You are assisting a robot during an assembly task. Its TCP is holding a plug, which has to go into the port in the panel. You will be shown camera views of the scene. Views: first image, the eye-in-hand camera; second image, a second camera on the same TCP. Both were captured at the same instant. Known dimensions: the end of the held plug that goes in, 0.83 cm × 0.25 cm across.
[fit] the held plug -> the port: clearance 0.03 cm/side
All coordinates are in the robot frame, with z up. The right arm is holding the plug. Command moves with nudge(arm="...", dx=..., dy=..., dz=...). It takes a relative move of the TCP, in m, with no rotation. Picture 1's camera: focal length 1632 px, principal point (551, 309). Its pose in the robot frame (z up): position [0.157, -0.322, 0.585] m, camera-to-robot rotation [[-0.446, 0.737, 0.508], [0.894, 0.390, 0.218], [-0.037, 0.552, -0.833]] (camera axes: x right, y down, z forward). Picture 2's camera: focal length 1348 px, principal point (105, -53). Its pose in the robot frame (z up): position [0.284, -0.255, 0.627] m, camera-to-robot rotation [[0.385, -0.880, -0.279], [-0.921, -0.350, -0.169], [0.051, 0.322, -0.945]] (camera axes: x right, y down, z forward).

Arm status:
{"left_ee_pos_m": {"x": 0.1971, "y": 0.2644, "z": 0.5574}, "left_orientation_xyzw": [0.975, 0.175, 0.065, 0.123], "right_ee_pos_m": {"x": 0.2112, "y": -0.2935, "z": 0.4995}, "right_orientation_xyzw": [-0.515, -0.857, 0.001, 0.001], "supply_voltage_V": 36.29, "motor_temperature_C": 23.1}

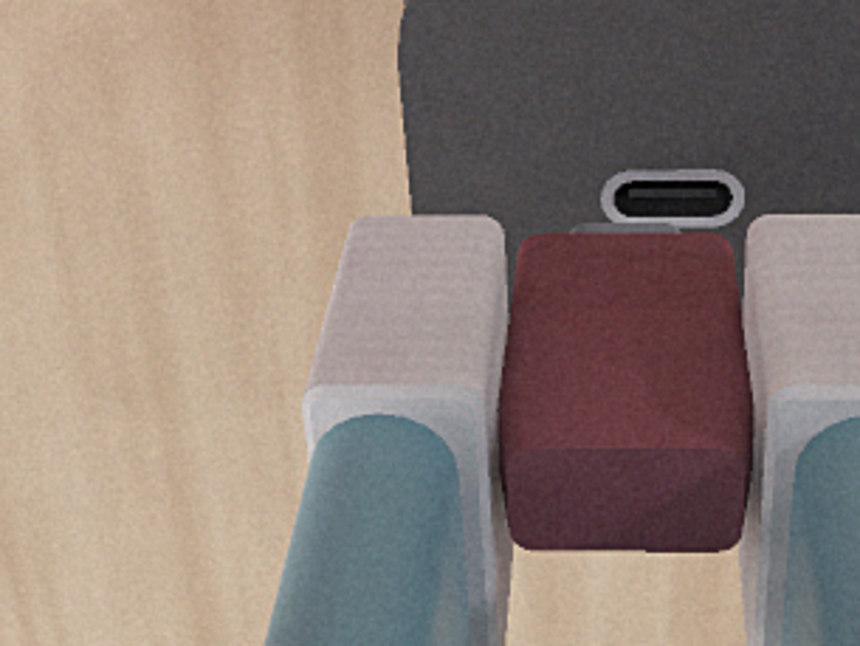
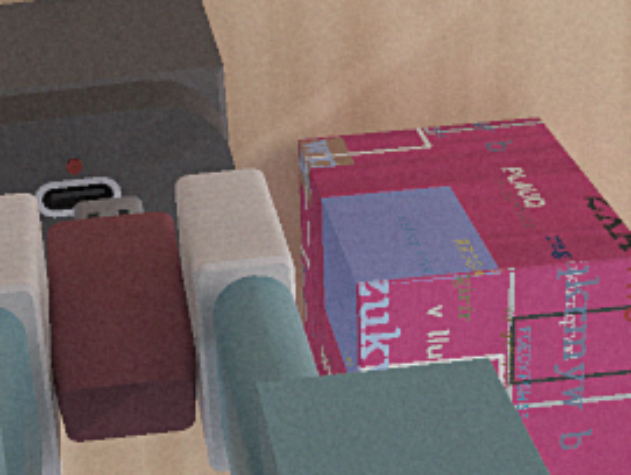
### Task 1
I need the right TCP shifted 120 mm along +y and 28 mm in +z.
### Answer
nudge(arm="right", dx=0.0000, dy=0.1200, dz=0.0280)
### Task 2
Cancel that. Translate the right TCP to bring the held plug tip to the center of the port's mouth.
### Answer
nudge(arm="right", dx=-0.0023, dy=0.0028, dz=-0.0044)
